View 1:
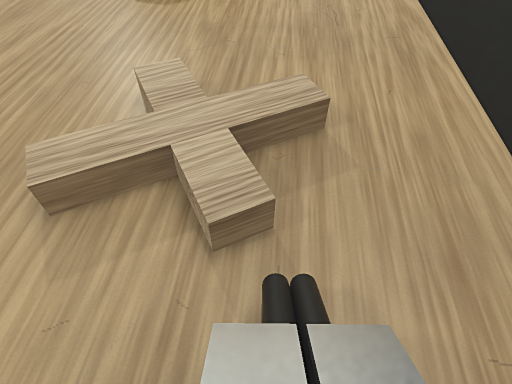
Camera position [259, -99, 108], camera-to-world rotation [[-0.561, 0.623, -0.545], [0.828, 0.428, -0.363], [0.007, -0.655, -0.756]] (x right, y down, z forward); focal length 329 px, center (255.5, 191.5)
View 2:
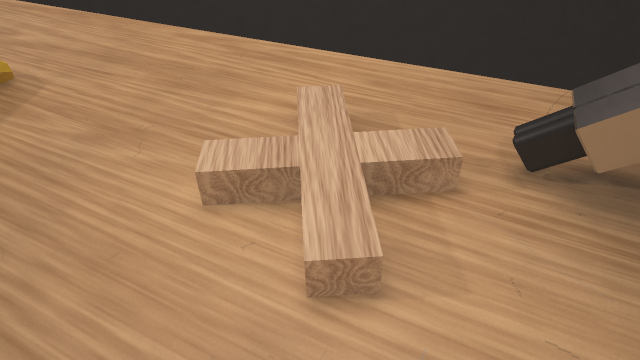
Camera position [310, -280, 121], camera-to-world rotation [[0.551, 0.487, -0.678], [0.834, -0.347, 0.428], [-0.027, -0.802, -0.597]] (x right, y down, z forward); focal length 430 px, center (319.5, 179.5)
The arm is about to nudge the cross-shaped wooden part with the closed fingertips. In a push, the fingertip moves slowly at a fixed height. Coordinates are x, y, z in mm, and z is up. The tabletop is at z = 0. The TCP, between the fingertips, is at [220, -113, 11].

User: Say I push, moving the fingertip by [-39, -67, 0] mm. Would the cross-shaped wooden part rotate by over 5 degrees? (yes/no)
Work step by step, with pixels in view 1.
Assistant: The push goes from [288, 301] to [201, 145].
In view 1, it goes mostly up.
The center of mass is at [192, 135].
The push's line passes through the center of mass.
Pushing up, through the center of mass, slides it with almost no turn.
Answer: no
